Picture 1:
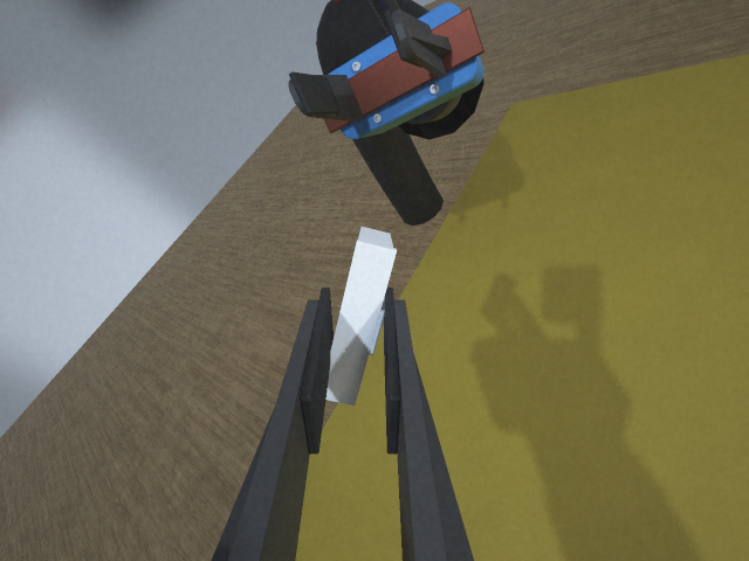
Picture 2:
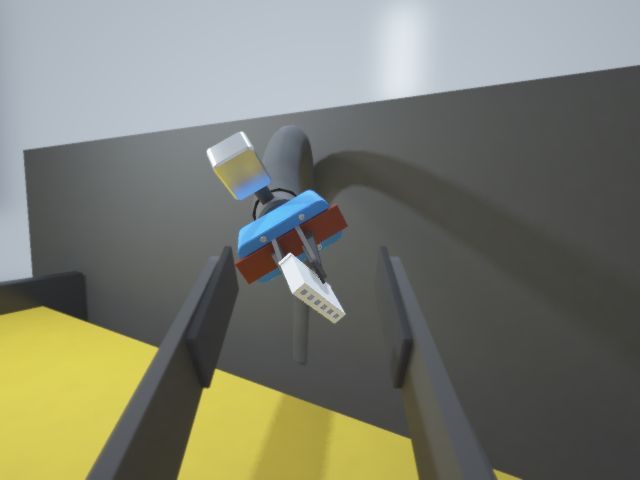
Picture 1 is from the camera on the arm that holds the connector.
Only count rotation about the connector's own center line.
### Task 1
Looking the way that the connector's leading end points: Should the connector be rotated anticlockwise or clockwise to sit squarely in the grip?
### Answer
Anticlockwise
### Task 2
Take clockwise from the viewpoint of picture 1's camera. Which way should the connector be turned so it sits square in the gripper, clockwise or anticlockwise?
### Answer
Anticlockwise
